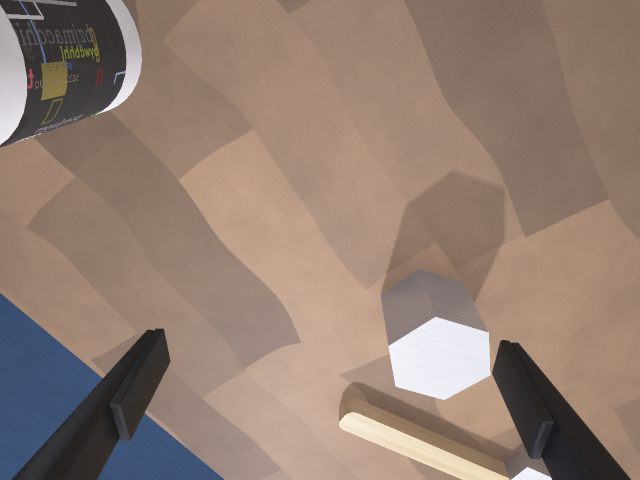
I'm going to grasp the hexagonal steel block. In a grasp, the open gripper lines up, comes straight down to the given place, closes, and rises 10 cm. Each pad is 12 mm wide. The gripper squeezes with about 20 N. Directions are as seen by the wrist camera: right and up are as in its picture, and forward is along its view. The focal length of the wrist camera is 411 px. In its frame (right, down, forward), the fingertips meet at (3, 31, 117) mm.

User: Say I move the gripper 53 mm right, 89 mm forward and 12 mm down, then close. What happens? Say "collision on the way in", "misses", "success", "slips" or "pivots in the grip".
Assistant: success

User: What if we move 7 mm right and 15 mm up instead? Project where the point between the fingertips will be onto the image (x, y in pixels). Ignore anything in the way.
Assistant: (354, 296)

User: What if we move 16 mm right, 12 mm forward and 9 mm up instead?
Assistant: (379, 310)
